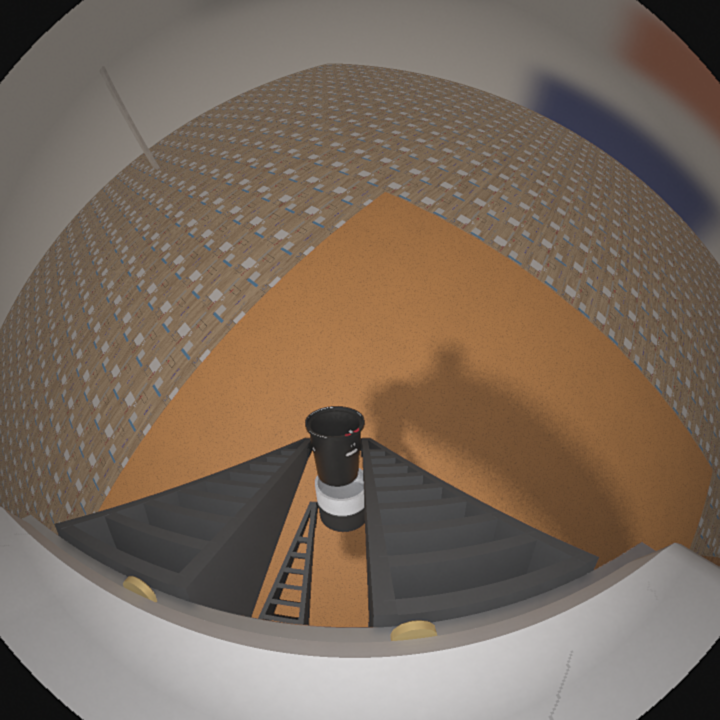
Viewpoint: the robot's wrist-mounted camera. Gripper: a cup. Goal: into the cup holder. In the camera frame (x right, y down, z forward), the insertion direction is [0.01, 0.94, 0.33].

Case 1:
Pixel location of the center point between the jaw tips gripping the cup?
x=337, y=441
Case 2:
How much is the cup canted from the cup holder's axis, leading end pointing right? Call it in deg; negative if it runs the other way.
0
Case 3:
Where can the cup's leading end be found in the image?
x=337, y=472
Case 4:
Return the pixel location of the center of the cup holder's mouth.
x=341, y=481
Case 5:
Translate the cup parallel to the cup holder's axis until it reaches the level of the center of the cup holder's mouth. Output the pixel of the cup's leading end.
x=340, y=504
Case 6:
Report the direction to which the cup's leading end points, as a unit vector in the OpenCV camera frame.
[0.01, 0.94, 0.34]
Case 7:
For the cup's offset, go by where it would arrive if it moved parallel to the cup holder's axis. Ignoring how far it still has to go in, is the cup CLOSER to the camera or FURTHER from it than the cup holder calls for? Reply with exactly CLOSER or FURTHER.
CLOSER
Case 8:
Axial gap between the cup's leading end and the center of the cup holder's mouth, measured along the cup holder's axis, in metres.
0.027 m
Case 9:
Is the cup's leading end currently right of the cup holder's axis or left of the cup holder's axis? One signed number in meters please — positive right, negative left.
-0.002
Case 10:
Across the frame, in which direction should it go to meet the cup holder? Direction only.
right
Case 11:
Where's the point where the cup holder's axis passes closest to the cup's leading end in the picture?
x=339, y=449
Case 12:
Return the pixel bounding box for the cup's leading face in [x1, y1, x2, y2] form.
[317, 459, 358, 486]
